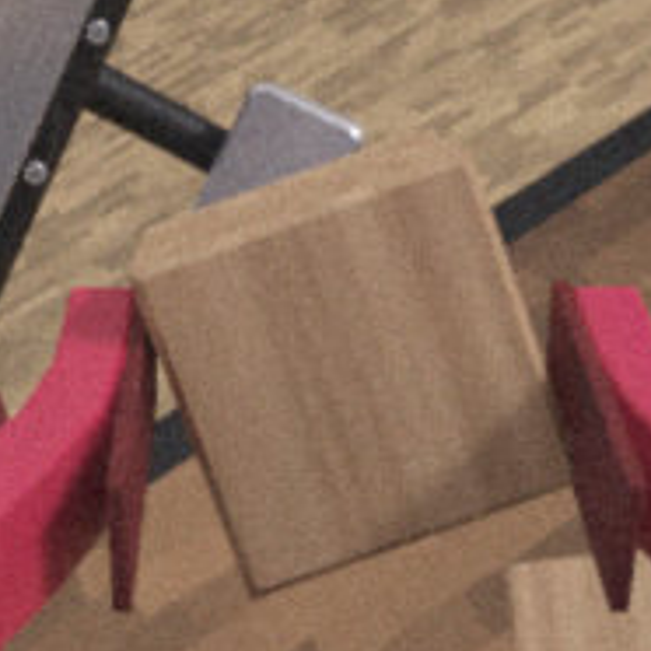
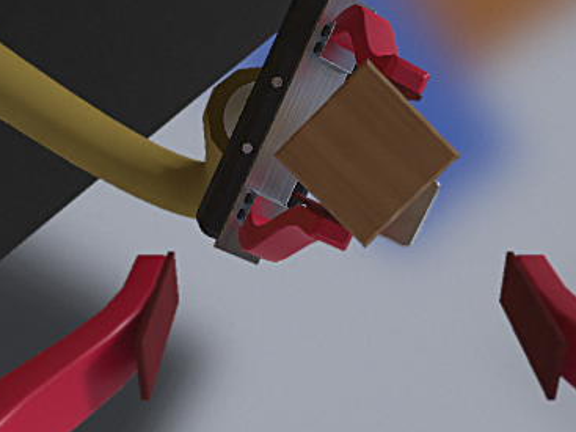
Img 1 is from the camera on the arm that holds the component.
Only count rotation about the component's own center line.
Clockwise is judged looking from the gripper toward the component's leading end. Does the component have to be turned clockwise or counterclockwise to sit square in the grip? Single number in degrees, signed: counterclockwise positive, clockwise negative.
-20

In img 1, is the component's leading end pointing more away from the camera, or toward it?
Away

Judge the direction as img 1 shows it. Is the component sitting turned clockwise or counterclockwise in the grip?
Counterclockwise

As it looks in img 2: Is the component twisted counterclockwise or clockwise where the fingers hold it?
Clockwise
